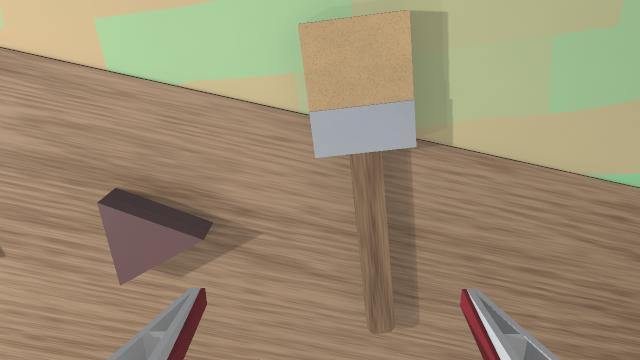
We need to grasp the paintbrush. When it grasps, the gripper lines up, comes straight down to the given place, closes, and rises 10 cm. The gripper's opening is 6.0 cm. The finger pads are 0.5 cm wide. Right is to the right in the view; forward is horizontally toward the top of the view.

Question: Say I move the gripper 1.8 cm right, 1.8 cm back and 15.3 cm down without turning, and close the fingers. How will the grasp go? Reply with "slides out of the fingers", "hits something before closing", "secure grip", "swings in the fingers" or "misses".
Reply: secure grip

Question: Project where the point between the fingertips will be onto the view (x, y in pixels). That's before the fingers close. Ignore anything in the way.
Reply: [363, 163]

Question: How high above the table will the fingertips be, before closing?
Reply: 0.8 cm

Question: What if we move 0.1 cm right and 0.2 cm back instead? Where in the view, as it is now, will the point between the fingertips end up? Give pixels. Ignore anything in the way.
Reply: [338, 303]

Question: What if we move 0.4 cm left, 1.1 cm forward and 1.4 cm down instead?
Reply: [315, 229]

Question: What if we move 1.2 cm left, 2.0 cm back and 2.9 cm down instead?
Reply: [293, 294]
